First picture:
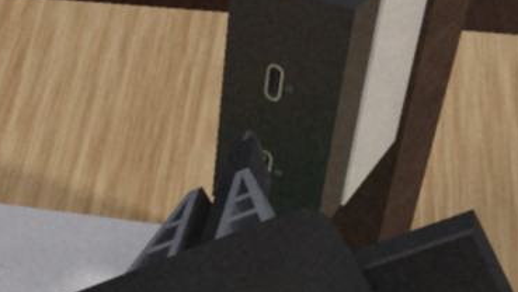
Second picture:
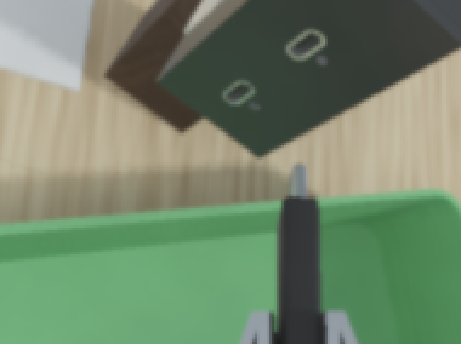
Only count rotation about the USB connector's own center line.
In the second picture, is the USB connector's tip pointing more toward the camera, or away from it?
away

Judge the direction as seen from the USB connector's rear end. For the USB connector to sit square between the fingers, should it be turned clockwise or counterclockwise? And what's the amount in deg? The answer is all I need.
counterclockwise, 6°
